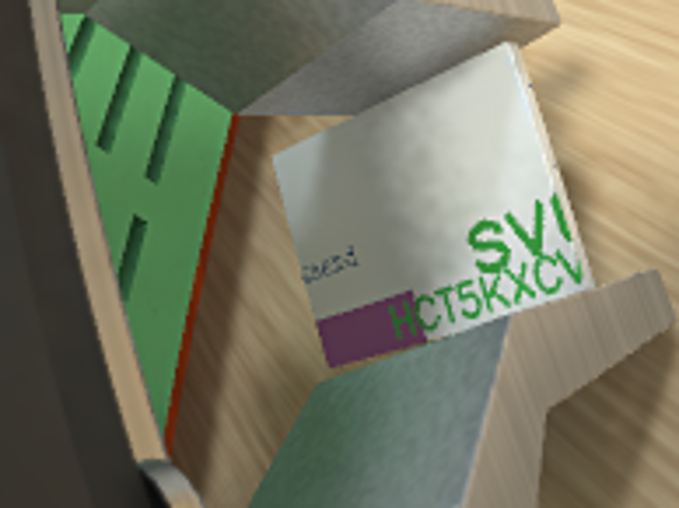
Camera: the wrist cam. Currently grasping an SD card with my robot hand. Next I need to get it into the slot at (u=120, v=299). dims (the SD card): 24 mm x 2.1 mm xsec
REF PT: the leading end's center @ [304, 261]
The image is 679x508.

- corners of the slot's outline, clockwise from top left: [133, 214], [148, 222], [107, 391], [91, 384]
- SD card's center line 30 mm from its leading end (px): [534, 171]
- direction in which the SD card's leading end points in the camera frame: [-0.81, 0.36, 0.46]
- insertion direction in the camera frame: [-0.81, 0.36, 0.46]
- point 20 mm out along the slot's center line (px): [216, 259]
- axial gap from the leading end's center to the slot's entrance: 28.3 mm
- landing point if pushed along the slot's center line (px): [155, 317]
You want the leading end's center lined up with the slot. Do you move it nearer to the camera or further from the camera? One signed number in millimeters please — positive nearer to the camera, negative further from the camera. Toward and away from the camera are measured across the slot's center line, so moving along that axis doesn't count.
4.3
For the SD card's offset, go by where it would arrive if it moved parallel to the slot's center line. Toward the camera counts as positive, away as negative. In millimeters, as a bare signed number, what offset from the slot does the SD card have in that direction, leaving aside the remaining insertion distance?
-4.3
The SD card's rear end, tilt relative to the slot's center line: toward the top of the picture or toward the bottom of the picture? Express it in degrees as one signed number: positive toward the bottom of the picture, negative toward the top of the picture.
0.0
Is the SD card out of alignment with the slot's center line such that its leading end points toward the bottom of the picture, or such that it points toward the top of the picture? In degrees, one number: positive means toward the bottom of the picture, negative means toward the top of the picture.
0.0
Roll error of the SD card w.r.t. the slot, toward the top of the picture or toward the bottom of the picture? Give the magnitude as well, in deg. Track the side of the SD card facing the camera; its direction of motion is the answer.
down, 31.3°
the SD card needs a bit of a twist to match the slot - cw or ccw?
cw
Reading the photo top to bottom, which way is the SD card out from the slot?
Toward the bottom
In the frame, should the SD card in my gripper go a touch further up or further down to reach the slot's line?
up
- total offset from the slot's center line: 5.7 mm
